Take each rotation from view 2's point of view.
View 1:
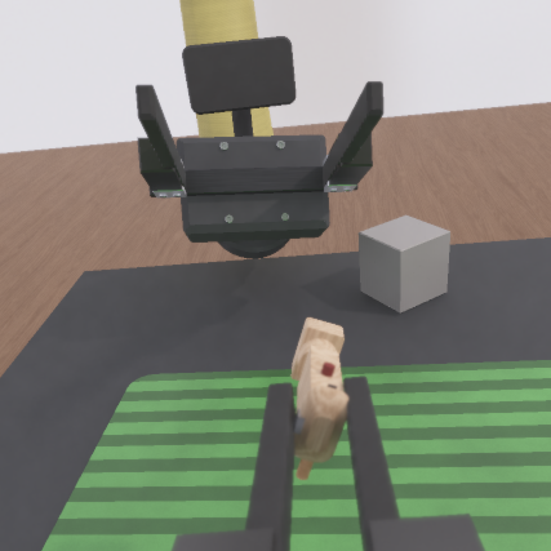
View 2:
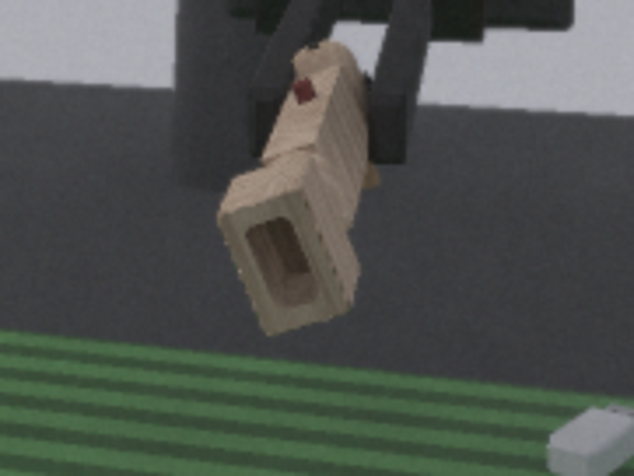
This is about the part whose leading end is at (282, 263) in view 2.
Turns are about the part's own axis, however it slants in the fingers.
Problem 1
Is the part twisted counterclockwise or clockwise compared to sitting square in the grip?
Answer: Counterclockwise

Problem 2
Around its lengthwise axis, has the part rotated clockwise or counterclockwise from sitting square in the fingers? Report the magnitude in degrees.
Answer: Counterclockwise, 21.9°
